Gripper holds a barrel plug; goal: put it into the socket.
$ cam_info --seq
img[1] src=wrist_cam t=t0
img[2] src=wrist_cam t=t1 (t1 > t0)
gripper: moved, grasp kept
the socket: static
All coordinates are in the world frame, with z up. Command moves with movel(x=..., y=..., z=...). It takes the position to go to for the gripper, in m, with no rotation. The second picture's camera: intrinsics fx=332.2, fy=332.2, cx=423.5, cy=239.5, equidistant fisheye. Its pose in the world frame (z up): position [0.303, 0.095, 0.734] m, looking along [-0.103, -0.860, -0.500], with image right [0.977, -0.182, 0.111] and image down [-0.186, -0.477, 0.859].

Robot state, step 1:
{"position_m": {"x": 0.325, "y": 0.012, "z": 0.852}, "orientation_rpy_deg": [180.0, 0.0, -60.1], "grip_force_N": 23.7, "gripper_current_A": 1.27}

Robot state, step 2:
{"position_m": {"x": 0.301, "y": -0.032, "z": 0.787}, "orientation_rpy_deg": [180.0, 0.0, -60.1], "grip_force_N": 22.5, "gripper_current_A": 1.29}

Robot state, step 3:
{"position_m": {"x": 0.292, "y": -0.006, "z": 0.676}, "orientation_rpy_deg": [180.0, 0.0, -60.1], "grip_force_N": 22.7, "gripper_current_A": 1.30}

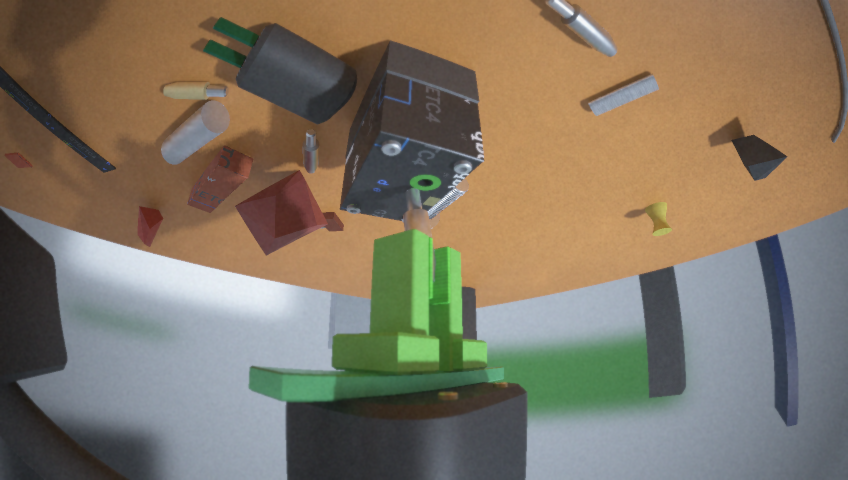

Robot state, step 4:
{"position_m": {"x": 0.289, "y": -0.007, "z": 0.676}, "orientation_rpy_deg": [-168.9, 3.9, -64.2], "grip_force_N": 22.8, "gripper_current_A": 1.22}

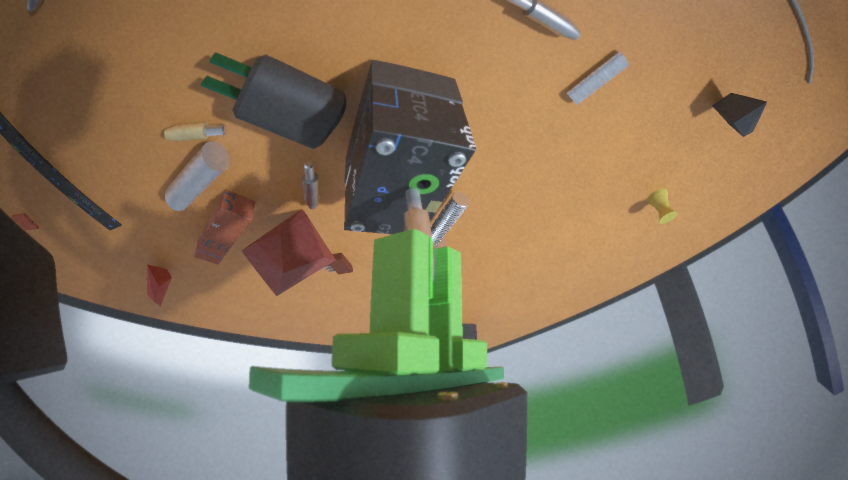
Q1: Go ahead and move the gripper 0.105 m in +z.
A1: movel(x=0.289, y=-0.007, z=0.781)
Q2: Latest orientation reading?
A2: [-168.9, 3.9, -64.2]
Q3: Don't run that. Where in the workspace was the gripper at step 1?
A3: {"x": 0.325, "y": 0.012, "z": 0.852}
